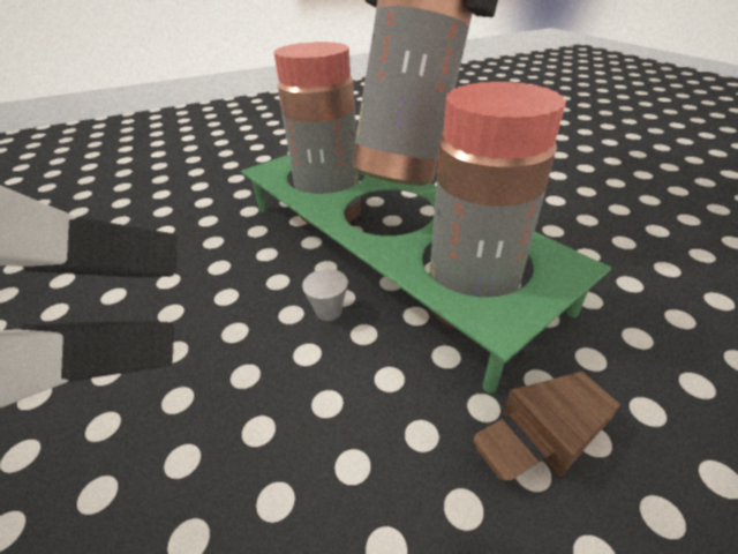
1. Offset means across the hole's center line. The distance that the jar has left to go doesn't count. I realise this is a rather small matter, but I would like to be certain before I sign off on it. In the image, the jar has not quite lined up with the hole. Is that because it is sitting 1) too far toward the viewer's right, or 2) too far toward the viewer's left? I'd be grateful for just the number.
1

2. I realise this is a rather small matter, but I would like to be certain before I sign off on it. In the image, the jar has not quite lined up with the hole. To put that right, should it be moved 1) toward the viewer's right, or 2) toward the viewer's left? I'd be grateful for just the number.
2

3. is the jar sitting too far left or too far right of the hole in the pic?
too far right

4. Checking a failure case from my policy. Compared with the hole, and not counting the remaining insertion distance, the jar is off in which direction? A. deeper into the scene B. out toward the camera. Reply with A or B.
B

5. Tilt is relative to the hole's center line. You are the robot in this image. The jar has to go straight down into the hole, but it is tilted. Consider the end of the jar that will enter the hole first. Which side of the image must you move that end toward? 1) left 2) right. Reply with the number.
2

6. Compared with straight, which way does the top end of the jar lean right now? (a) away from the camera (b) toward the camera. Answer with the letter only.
a

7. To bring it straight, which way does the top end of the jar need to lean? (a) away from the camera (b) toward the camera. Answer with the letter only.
b
